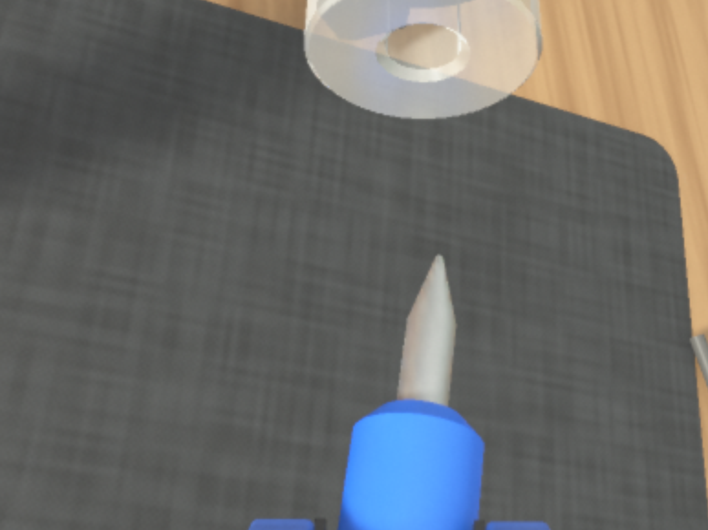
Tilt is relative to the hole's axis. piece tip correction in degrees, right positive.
-6
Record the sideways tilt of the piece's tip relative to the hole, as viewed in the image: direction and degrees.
Right, 6°
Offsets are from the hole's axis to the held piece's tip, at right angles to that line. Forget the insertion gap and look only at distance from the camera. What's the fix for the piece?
Move it toward the camera.
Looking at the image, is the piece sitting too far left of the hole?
No
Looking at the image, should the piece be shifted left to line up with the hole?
Yes
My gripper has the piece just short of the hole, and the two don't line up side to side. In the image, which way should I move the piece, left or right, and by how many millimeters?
Left, 1.3 mm
